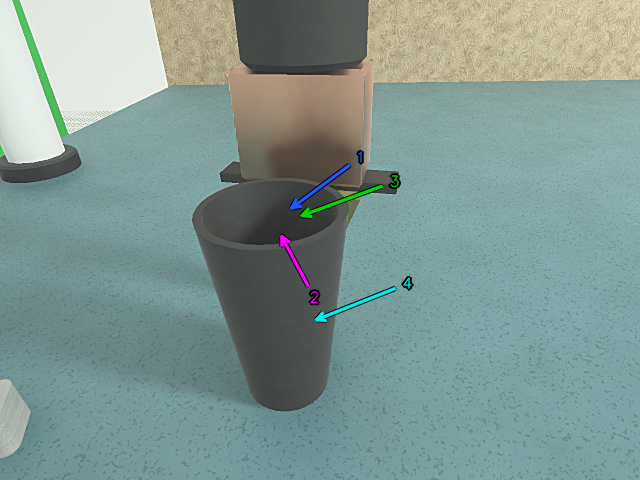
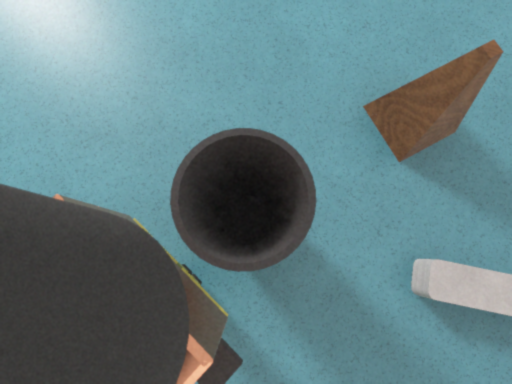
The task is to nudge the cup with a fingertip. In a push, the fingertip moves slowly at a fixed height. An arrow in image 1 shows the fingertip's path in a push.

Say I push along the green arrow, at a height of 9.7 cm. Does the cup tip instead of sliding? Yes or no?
Yes
